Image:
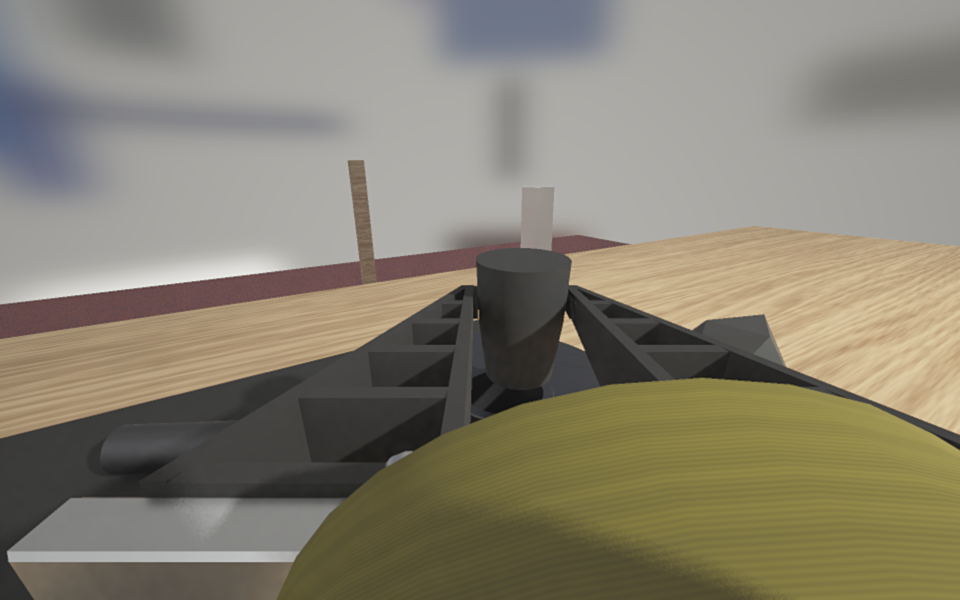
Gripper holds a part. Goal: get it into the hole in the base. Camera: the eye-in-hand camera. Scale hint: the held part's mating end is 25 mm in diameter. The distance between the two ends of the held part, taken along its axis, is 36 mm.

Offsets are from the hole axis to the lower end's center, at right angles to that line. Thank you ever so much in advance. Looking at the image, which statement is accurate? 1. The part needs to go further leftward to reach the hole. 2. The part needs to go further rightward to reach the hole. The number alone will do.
1

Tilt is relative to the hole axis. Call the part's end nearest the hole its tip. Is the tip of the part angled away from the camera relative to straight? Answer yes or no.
yes

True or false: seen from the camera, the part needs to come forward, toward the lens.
False

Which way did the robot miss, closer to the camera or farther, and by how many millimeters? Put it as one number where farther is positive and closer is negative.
-1.2 mm
